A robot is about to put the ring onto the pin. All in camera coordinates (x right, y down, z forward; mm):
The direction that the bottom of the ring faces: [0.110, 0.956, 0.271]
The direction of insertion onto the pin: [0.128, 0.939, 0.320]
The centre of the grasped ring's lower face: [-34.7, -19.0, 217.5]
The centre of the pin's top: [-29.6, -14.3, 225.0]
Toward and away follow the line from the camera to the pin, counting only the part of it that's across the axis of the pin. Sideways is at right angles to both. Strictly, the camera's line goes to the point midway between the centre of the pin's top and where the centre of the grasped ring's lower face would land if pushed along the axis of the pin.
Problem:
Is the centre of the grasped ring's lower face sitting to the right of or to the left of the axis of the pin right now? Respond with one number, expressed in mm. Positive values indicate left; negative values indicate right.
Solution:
5.1

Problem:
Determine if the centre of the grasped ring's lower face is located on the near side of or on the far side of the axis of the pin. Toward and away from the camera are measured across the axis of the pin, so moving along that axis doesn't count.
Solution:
Near side

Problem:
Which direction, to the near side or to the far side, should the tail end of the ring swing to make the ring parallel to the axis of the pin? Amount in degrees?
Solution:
Near side, 3 degrees

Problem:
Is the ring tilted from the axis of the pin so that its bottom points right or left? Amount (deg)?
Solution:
Left, 2 degrees
